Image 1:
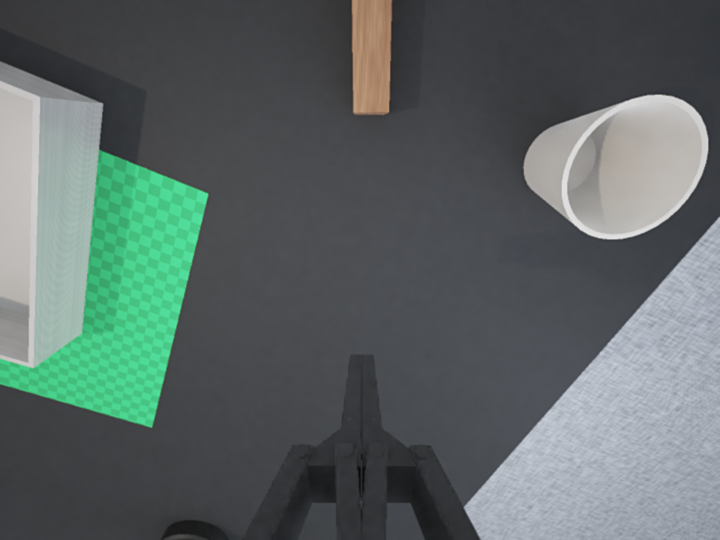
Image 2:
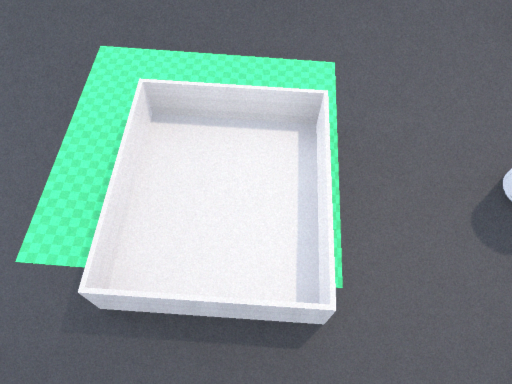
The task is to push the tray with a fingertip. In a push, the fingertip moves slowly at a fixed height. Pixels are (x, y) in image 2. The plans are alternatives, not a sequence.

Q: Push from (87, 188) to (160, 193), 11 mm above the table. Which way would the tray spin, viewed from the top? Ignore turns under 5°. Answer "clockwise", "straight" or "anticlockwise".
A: straight

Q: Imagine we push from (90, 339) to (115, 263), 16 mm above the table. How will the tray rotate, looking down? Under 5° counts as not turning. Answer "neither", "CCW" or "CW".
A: CW

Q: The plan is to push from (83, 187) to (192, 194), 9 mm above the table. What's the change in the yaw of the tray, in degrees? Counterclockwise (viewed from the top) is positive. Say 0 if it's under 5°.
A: 0

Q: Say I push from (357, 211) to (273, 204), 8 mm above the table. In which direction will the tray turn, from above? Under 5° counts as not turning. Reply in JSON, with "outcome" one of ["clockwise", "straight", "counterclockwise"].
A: {"outcome": "straight"}

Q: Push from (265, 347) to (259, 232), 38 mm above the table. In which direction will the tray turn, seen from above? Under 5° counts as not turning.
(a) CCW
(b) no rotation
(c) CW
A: a

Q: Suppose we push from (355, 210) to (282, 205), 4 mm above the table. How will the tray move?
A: It slides along with almost no turn.

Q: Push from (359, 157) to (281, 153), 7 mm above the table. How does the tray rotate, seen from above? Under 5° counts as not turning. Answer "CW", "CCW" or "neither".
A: CCW

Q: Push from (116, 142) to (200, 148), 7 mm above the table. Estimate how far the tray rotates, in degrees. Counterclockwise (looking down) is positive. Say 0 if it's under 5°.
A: -22

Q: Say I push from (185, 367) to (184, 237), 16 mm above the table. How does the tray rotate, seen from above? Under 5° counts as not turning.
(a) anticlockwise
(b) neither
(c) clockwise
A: c

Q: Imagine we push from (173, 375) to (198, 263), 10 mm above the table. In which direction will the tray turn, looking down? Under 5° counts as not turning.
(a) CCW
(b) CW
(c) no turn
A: c

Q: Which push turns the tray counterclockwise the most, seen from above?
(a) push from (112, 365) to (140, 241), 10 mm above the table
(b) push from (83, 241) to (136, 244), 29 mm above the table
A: (b)
